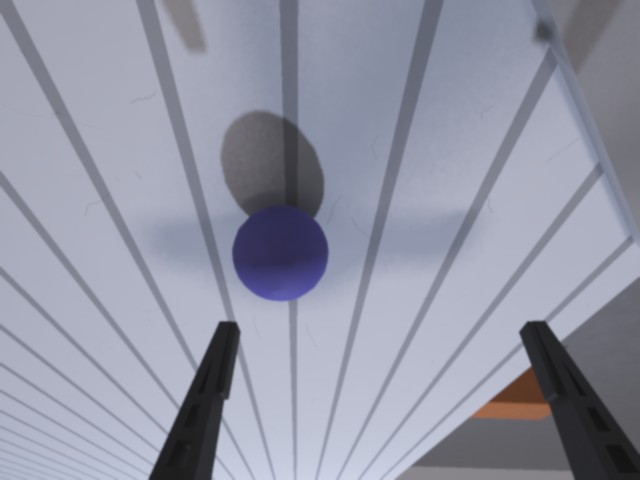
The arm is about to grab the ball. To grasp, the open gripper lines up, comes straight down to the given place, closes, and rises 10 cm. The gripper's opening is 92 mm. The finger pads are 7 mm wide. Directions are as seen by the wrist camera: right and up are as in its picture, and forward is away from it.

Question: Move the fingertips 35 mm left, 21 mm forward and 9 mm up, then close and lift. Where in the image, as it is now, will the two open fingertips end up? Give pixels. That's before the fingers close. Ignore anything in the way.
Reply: [163, 288] and [400, 287]

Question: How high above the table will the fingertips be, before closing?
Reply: 37 mm

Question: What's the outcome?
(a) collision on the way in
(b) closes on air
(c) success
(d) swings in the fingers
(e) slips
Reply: e
